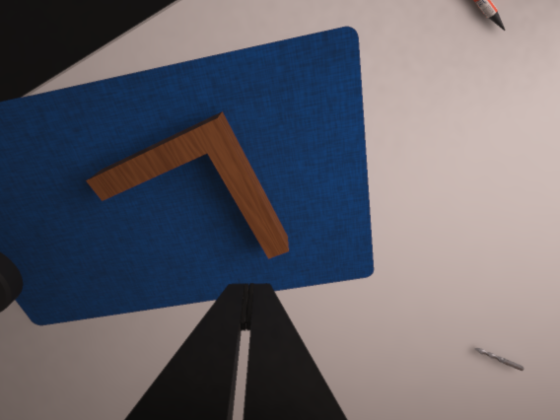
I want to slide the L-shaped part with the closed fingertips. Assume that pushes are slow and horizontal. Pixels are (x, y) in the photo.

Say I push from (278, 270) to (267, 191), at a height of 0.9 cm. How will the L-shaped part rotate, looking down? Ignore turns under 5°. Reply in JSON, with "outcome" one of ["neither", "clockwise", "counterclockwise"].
{"outcome": "counterclockwise"}
